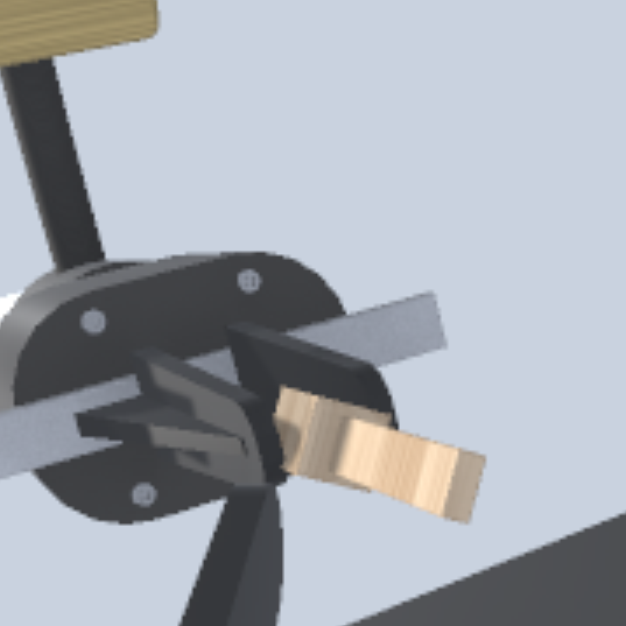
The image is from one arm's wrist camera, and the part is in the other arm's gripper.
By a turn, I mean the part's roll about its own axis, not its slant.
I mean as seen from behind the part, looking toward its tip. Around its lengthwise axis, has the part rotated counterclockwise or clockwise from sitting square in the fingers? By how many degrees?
Counterclockwise, 30°
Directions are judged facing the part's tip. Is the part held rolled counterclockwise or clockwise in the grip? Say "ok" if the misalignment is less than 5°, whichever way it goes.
Clockwise
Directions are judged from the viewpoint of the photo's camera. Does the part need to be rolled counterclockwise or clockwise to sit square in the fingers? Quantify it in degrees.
Counterclockwise, 30°
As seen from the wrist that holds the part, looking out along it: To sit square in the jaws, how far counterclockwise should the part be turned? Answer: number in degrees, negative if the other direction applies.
-30
